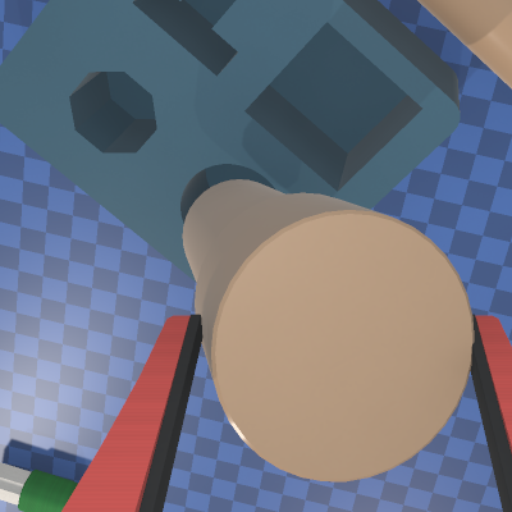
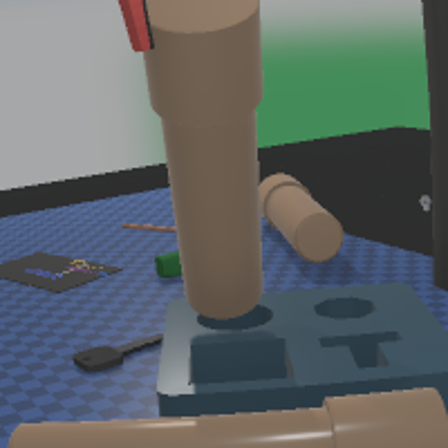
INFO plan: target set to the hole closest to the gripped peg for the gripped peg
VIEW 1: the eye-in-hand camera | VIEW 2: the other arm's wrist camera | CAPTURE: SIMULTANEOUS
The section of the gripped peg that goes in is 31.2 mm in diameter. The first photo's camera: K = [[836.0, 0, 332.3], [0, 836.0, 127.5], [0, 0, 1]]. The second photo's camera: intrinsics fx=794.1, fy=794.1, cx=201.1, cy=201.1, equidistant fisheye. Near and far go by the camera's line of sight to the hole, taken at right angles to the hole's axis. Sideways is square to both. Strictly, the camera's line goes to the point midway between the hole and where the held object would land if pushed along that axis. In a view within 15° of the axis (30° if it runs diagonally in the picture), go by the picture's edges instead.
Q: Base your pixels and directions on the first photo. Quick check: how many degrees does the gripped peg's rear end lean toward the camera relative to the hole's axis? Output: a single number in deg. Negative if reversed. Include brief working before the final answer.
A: Tip at (237, 233)
50 mm back along its center line: (263, 260)
If it were straight, that would be at (188, 338)
The difference has a component of 86.1 px toward the camera
At about 3.7 px/mm, that's 86.1 / 3.7 = 23.3 mm
Its rear end leans asin(23.3 / 50) = 28° that way, so its tip points away from the camera
=> +28
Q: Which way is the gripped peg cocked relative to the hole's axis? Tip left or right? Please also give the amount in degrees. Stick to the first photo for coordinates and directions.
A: left, 9°
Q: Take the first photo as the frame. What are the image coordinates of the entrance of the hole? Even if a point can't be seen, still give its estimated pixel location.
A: (232, 212)
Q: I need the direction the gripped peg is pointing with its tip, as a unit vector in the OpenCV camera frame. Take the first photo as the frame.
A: [-0.23, 0.00, 0.97]
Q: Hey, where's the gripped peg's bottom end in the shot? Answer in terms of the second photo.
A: (224, 292)
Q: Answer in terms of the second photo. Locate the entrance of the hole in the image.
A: (235, 316)
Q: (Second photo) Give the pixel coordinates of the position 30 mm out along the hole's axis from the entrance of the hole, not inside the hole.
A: (230, 245)
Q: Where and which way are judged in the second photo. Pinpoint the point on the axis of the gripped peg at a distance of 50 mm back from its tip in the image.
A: (215, 197)
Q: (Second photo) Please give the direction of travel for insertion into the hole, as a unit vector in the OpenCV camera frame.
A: [0.07, 0.98, 0.21]
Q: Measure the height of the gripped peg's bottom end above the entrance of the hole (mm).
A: 11.3 mm
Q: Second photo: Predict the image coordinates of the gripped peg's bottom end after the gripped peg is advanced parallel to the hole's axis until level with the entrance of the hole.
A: (226, 319)
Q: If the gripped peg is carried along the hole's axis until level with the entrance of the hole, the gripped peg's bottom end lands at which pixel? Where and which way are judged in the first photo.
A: (246, 215)
